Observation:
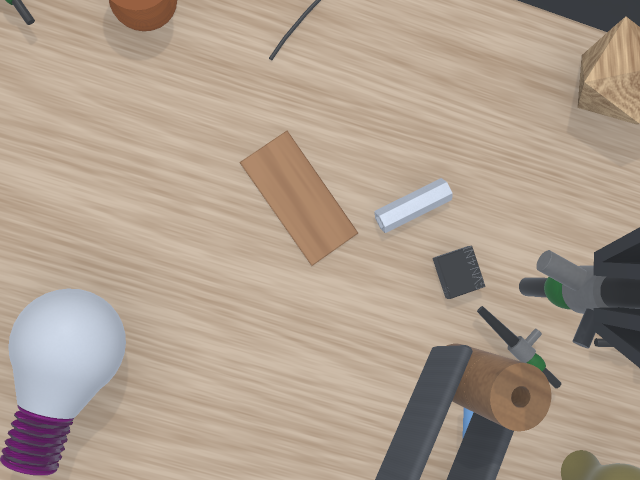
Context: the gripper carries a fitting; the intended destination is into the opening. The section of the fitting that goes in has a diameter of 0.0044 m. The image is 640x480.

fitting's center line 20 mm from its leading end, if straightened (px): (578, 291)
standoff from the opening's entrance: 2.3 mm
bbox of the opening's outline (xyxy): [511, 386, 530, 407]
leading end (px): (526, 286)
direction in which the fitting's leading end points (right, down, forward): [-0.24, 0.04, 0.97]
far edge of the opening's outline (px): (530, 399)
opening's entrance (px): (521, 397)
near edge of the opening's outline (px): (511, 395)
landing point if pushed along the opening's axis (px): (521, 286)

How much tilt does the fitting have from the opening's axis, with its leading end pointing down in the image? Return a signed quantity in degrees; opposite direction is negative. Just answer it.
+1
